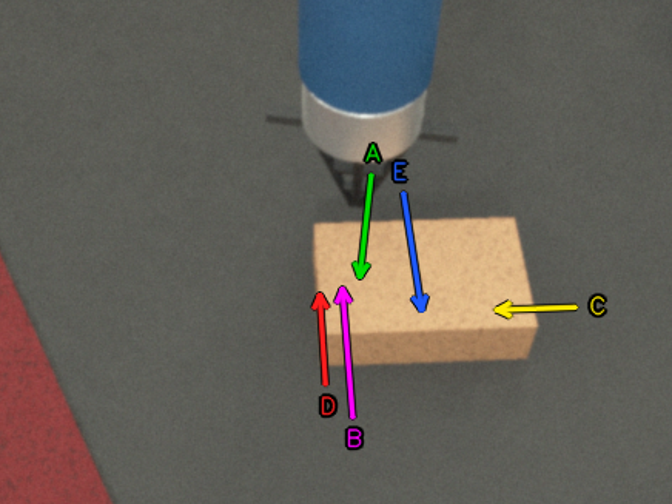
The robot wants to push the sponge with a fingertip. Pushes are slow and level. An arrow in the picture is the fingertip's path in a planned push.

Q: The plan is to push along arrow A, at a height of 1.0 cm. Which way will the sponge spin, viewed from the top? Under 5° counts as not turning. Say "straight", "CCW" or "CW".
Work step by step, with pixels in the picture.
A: The push goes from (371, 175) to (359, 276).
In the picture, it goes mostly down.
The center of mass is at (419, 290). Projected to the push's height, it's at (418, 295).
The push's line passes left of the center of mass.
Pushing down, left of the center of mass, turns it counterclockwise.
Answer: CCW
